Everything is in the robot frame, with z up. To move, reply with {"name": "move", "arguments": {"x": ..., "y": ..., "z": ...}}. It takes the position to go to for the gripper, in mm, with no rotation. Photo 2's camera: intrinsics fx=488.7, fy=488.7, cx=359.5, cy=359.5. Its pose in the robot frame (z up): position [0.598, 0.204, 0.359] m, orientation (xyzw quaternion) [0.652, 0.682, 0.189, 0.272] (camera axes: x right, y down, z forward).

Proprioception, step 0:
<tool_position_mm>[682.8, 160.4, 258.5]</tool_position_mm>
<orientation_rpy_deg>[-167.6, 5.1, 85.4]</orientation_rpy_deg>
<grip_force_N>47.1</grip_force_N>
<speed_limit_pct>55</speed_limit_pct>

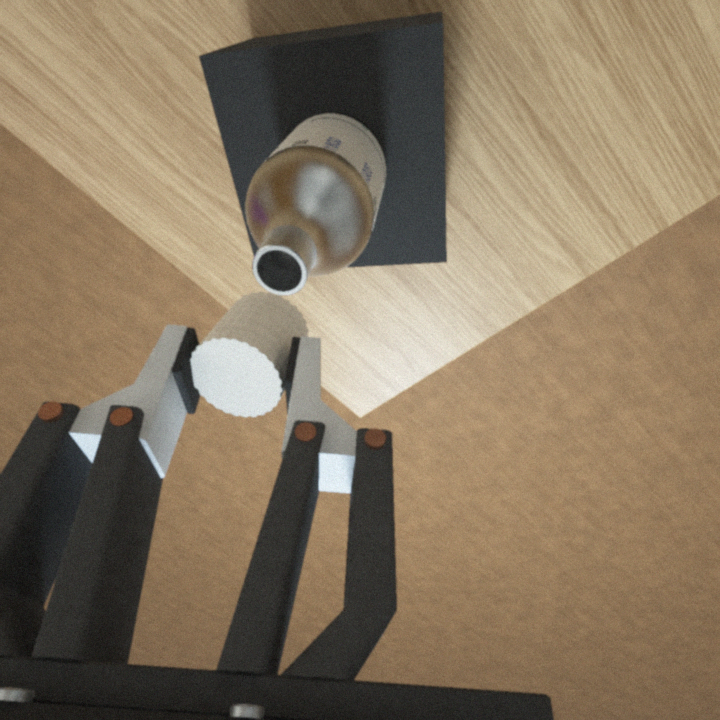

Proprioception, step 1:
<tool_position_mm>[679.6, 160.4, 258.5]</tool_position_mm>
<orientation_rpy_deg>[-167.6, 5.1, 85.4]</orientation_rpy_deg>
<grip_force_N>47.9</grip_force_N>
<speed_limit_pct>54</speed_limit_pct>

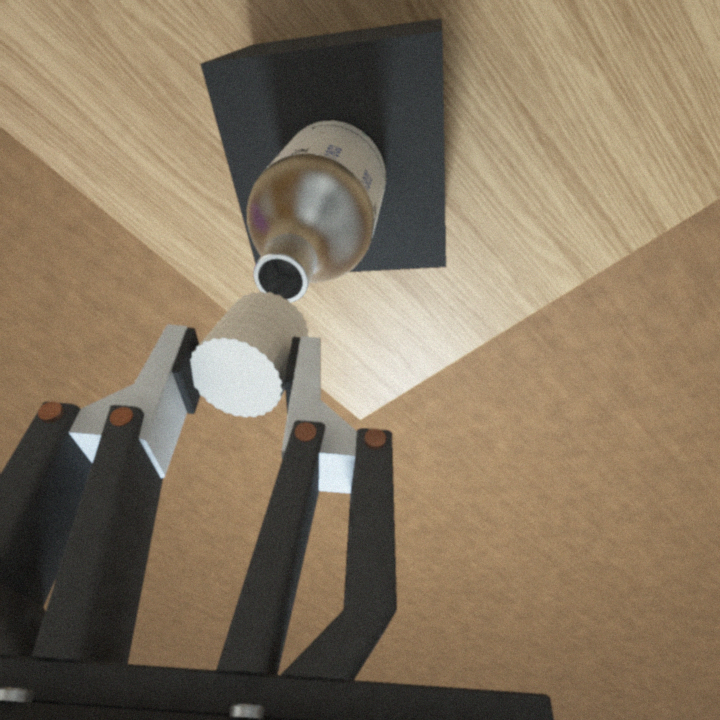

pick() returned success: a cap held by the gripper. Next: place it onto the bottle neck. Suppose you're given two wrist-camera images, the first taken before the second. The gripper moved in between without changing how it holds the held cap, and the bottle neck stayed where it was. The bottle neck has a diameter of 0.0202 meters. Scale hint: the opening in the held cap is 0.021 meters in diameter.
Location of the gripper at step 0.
[682.8, 160.4, 258.5]
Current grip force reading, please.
47.9 N
